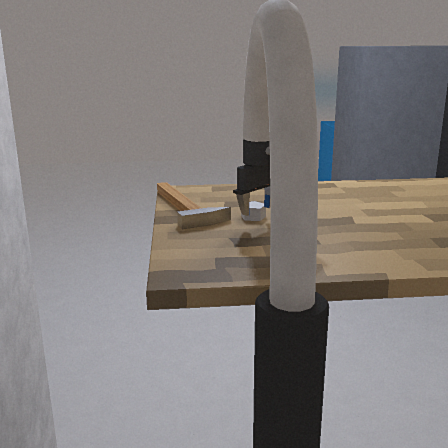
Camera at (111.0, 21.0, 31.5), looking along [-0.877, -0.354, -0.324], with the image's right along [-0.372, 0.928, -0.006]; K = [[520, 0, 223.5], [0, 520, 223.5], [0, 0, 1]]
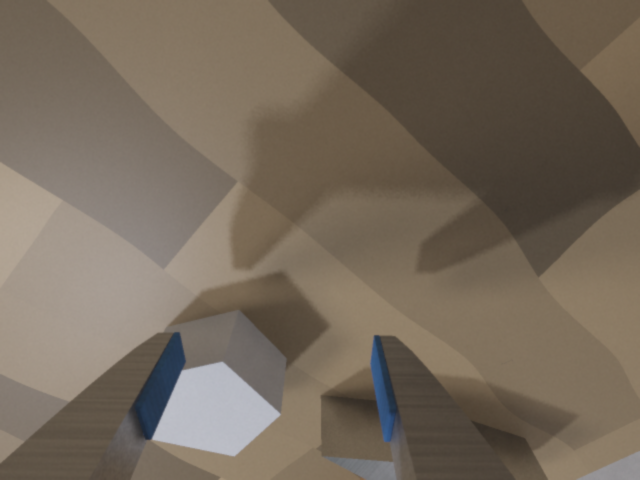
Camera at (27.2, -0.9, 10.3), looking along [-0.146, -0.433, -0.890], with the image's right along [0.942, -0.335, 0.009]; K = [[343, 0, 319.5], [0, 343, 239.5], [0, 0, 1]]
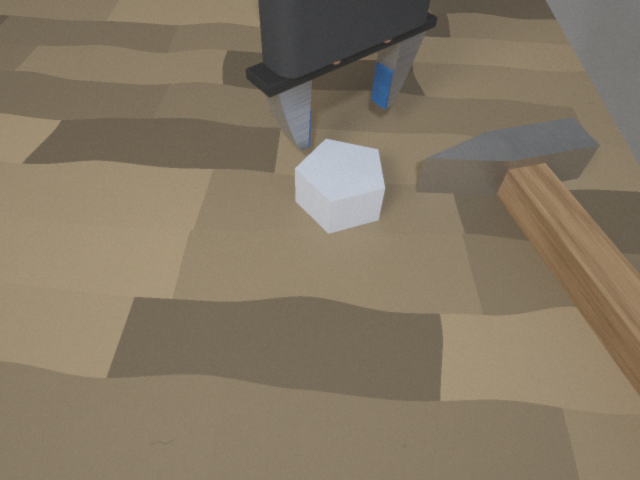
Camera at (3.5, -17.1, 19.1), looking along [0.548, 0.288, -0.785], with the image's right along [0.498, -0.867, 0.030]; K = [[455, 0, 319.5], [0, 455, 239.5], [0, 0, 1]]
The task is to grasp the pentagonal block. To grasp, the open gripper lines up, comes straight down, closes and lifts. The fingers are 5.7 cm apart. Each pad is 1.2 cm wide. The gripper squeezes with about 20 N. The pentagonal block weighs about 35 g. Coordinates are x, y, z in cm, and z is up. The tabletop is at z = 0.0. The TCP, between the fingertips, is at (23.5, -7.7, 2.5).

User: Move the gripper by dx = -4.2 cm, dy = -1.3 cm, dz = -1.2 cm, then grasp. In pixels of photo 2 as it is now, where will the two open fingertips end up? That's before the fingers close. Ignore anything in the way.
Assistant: (111, 378) and (266, 380)

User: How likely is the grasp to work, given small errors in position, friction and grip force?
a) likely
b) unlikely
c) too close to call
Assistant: b
